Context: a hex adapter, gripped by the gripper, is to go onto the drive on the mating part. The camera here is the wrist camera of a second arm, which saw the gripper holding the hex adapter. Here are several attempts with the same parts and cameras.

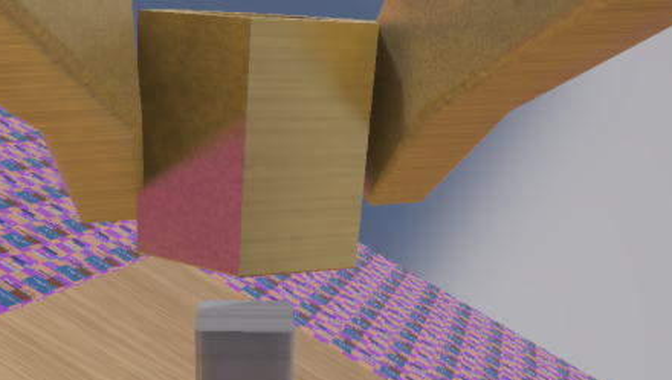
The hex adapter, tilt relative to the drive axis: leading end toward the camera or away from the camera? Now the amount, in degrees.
toward, 0.2°
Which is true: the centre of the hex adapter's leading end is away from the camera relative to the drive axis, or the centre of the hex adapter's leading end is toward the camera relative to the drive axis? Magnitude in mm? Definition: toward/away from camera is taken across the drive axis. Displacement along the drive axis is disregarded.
toward, 4.5 mm
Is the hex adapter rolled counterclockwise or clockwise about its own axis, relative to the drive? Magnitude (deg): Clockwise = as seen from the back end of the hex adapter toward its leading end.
counterclockwise, 24.7°
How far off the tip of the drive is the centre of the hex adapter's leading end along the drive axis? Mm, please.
10.6 mm

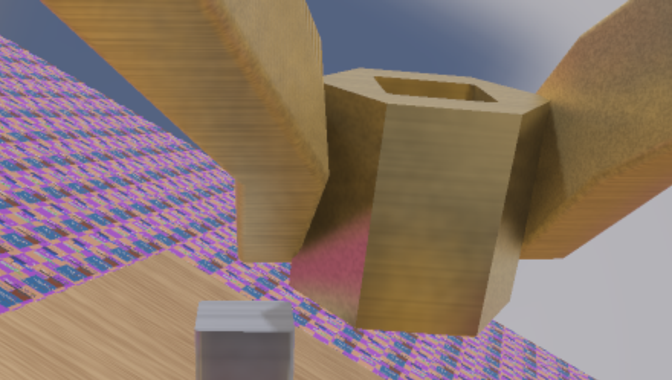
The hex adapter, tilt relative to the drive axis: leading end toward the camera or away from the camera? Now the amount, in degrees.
away, 3.6°
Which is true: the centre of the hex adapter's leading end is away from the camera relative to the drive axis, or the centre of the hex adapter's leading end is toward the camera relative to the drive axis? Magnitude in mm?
away, 3.0 mm
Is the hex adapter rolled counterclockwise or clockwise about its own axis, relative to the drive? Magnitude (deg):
counterclockwise, 0.6°
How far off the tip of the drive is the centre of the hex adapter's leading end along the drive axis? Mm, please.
2.6 mm

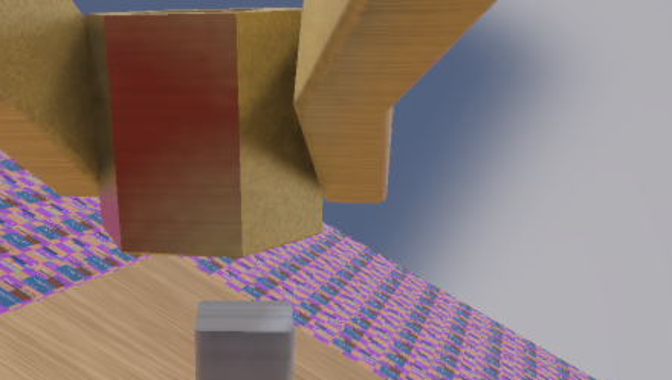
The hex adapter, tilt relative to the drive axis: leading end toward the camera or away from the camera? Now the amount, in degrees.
0.0°
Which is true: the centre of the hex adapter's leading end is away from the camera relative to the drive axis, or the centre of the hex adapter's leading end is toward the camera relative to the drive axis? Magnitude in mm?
away, 1.9 mm
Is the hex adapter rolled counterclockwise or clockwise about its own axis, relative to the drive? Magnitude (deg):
clockwise, 12.7°
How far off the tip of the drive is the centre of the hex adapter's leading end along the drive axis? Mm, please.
10.9 mm

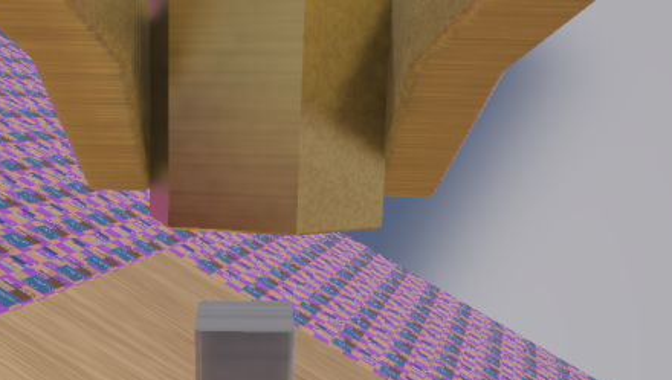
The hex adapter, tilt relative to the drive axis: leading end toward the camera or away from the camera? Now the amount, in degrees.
toward, 7.9°
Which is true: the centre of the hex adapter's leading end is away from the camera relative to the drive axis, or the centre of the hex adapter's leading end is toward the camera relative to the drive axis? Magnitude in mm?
toward, 3.9 mm
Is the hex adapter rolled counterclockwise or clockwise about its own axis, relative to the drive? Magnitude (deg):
clockwise, 16.2°
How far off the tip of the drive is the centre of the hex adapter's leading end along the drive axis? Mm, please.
13.2 mm

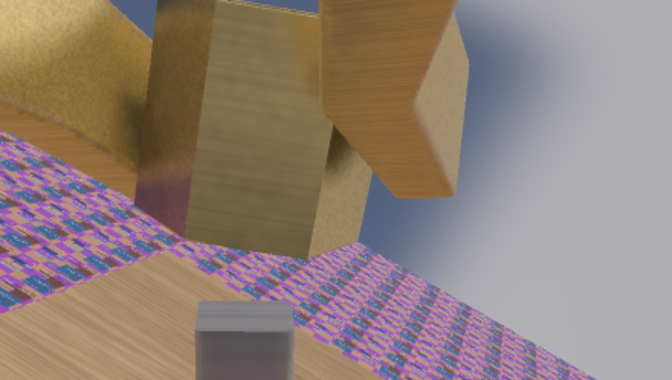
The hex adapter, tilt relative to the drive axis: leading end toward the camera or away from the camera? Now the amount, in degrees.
away, 0.3°
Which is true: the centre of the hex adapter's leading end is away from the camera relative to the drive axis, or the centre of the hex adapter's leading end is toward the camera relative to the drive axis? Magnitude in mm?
away, 2.7 mm
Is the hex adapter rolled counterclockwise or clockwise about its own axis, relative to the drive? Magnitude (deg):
clockwise, 0.4°
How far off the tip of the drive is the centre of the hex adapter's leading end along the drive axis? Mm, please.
11.4 mm

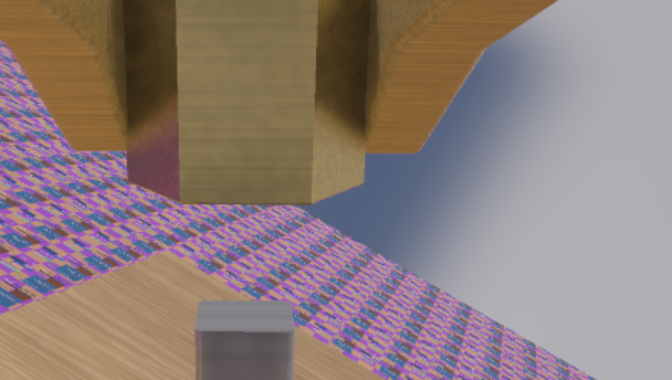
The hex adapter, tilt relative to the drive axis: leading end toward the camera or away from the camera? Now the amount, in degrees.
0.0°
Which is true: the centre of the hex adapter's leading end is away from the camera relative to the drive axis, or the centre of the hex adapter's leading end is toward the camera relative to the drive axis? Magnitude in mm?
0.0 mm
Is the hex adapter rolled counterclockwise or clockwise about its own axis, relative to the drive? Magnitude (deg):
0.0°
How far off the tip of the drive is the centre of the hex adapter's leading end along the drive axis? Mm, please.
17.3 mm

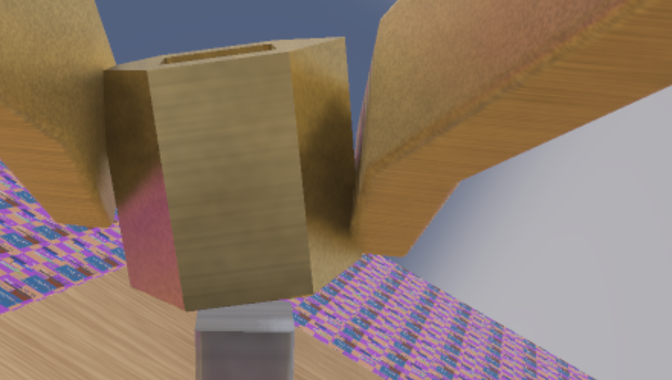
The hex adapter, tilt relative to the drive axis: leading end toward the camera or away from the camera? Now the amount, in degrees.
away, 0.1°
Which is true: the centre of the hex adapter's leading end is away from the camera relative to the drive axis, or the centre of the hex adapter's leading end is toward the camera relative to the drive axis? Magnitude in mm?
toward, 3.1 mm
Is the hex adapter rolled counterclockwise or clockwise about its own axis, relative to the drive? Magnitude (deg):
counterclockwise, 1.5°
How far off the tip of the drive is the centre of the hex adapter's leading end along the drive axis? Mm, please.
6.6 mm

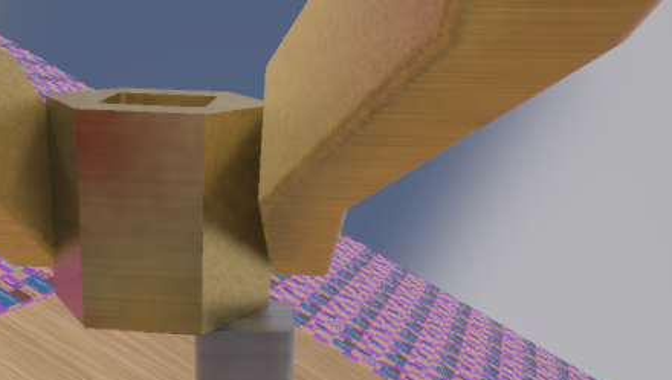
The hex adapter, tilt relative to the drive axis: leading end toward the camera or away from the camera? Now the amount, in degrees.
away, 0.1°
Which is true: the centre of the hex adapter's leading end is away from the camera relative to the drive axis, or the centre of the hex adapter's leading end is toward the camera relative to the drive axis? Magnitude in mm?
away, 4.8 mm
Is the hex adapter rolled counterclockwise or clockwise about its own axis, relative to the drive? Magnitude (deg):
clockwise, 5.4°
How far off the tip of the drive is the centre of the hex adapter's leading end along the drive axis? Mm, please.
0.5 mm
